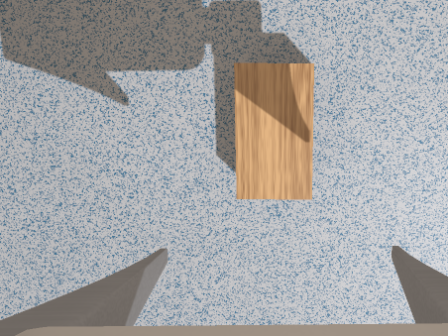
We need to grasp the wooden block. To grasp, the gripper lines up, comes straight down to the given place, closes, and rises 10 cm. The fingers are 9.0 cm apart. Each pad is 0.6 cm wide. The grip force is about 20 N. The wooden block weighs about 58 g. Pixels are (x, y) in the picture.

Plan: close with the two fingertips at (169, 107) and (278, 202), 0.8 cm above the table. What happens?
It slips out as the fingers close.
